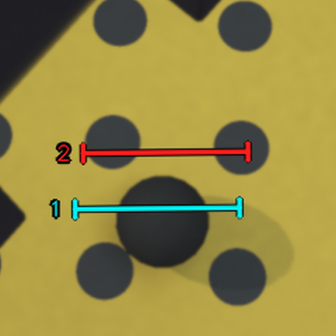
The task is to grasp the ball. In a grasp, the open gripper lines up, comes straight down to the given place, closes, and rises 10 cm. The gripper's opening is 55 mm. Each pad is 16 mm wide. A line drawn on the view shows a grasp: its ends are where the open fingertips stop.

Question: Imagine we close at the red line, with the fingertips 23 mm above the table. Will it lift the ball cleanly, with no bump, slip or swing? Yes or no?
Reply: No
